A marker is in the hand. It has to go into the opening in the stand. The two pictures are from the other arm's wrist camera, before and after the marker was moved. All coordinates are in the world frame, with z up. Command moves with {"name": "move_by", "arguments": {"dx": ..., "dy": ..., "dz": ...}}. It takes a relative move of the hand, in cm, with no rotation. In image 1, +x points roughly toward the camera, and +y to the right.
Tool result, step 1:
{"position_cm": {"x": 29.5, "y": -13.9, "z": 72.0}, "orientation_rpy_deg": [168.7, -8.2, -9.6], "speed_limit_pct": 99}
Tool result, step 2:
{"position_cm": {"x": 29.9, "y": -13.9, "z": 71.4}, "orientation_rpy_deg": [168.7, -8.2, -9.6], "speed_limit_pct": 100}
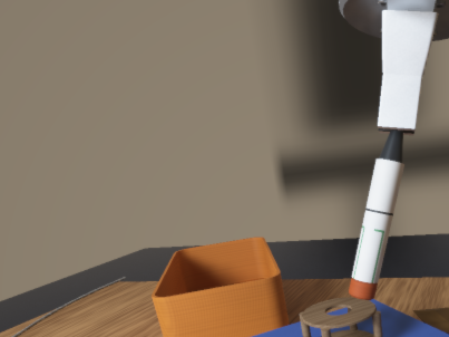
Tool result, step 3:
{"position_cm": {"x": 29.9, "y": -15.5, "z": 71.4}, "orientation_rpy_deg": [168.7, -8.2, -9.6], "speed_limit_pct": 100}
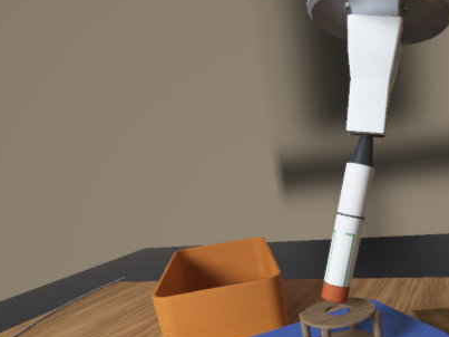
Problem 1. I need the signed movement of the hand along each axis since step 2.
{"x": 0.0, "y": -1.6, "z": 0.0}
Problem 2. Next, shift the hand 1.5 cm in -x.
{"name": "move_by", "arguments": {"dx": -1.5, "dy": 0.0, "dz": 0.0}}
